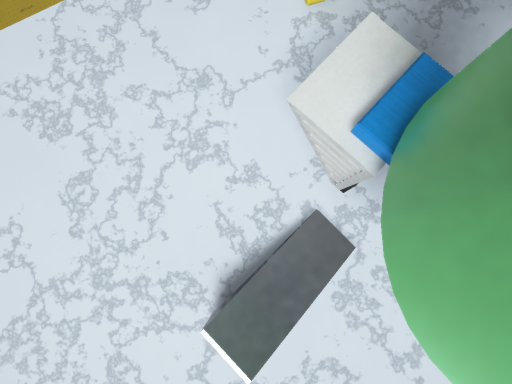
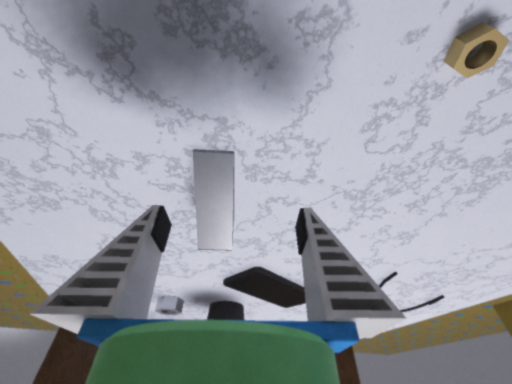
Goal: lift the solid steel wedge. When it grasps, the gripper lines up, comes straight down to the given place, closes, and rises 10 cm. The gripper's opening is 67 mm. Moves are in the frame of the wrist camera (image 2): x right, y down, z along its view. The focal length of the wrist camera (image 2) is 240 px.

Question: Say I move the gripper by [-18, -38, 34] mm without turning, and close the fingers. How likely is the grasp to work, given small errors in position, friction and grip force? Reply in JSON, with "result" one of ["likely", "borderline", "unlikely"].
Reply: {"result": "unlikely"}

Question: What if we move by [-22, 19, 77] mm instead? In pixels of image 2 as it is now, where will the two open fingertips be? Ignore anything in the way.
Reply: [175, 228] and [255, 230]

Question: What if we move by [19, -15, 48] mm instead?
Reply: [218, 187] and [311, 189]

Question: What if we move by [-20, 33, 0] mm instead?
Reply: [130, 278] and [259, 280]
